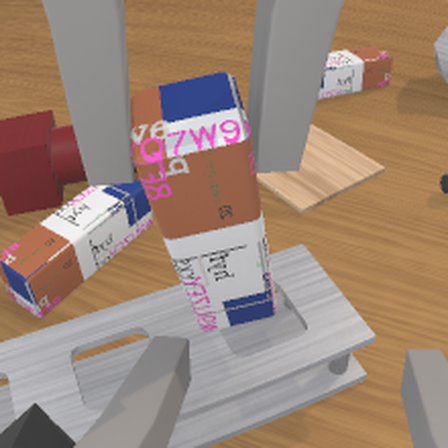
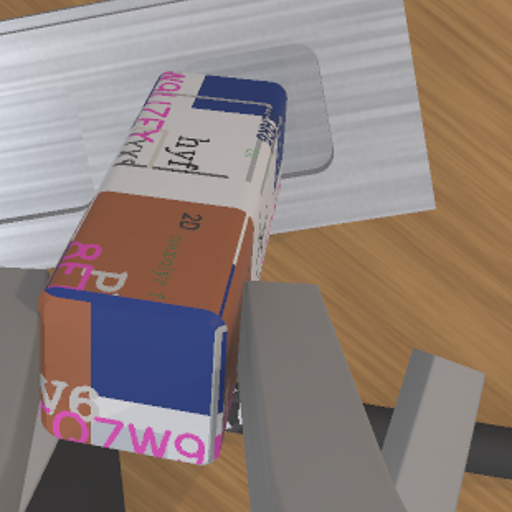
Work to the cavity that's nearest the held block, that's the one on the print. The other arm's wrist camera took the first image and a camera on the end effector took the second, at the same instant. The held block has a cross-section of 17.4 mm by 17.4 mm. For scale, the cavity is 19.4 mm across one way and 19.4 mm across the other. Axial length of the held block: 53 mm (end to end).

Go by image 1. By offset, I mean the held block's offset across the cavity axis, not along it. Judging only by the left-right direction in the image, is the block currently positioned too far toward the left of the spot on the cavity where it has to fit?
Yes

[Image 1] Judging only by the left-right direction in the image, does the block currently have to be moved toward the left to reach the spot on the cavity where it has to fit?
No

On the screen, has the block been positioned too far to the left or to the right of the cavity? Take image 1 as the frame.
It has been positioned too far to the left.

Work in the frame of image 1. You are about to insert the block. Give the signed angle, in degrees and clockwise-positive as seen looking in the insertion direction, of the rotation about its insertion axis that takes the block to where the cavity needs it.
-14°

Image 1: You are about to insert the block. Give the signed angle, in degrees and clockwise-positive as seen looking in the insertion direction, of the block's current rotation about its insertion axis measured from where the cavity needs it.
+14°

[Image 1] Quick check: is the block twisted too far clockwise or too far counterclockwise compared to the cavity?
clockwise

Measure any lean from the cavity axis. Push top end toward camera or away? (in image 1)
away

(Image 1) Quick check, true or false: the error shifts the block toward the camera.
True

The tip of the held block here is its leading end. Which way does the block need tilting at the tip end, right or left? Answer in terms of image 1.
Left

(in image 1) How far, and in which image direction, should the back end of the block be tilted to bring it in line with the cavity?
6° to the right
